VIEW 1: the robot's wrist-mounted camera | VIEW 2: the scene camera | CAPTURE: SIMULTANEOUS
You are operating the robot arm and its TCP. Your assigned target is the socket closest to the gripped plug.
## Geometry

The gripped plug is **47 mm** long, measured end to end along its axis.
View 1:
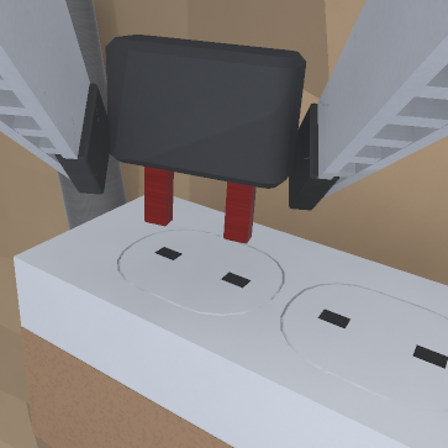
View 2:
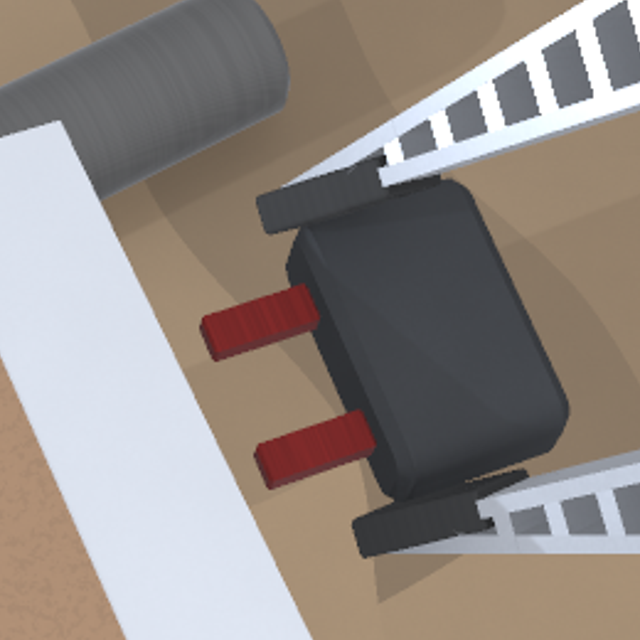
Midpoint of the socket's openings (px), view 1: (201, 266)
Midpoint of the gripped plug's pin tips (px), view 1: (197, 230)
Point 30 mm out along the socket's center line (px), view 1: (207, 162)
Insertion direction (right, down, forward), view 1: [-0.07, 0.92, 0.39]
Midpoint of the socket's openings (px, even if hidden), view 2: (163, 437)
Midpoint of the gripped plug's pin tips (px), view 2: (233, 403)
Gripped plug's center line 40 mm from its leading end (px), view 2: (471, 323)
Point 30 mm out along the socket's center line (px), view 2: (345, 377)
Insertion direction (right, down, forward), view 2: [-0.91, 0.30, -0.27]
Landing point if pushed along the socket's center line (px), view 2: (161, 427)
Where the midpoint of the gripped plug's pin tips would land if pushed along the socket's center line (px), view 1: (195, 268)

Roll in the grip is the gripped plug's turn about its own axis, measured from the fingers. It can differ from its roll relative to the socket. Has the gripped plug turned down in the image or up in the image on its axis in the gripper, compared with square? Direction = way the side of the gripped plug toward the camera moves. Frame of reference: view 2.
Up

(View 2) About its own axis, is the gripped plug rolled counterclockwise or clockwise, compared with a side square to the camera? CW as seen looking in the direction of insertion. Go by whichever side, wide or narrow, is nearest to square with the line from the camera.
Clockwise

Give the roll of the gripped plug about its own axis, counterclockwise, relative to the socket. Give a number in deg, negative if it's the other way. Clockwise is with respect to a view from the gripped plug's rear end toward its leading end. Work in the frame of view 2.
13

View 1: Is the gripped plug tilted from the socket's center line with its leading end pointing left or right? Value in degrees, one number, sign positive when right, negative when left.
0
